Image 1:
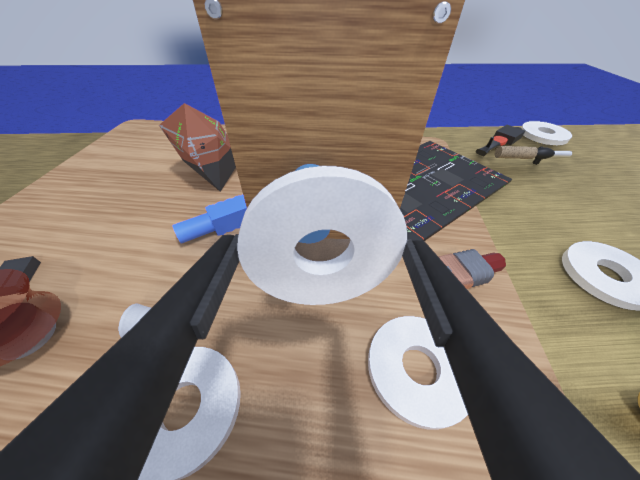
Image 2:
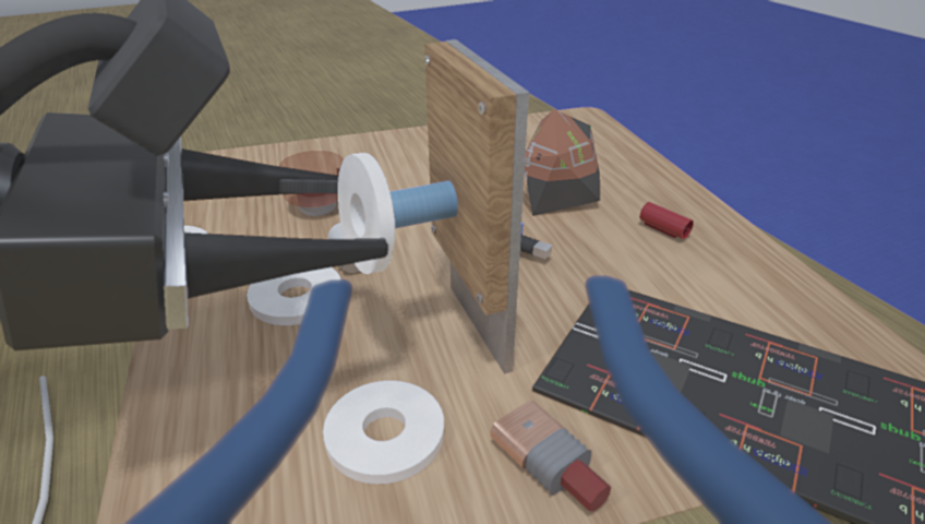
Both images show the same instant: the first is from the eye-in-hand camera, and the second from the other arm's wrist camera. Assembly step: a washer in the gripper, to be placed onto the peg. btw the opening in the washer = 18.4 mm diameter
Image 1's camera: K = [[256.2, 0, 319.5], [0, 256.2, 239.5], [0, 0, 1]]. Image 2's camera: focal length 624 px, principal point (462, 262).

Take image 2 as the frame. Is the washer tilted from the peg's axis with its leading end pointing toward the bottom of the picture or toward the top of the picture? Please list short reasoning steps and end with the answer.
Leading end at (371, 213)
10 mm back along its center line: (348, 216)
If it were straight, that would be at (348, 217)
The difference has a component of 1.3 px toward the top of the picture
At about 2.42 px/mm, that's 1.3 / 2.42 = 0.5 mm
Its back end leans asin(0.5 / 10) = 3° that way, so its leading end points toward the bottom of the picture
Answer: down

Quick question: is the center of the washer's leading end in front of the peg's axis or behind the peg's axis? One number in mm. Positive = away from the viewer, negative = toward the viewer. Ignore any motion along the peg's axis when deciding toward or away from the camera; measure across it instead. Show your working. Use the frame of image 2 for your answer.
Image 2: leading end at (371, 213), peg at (390, 210)
Image 1: leading end at (322, 240), peg at (306, 227)
Let g be the gap along the axis, d the offset away from image 2's camera, and s the offset downward in image 2
s ≈ -0.5 mm
In image 2 it looks 7.9 mm out along the axis: 0.98 g + 0.2 d = 7.9
In image 1 it looks 5.2 mm across the axis (right is positive): -0.82 d + 0.58 s = 5.2
Solving: g = 9.4 mm, d = -6.7 mm
Answer: -6.7

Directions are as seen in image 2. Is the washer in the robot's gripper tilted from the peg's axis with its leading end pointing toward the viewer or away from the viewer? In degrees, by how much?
10 degrees away
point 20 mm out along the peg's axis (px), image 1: (302, 274)
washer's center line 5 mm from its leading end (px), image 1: (323, 251)
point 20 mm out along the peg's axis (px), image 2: (344, 219)
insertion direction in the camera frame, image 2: [0.93, -0.21, 0.30]
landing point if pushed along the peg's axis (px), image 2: (393, 208)
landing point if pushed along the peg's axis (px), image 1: (322, 220)
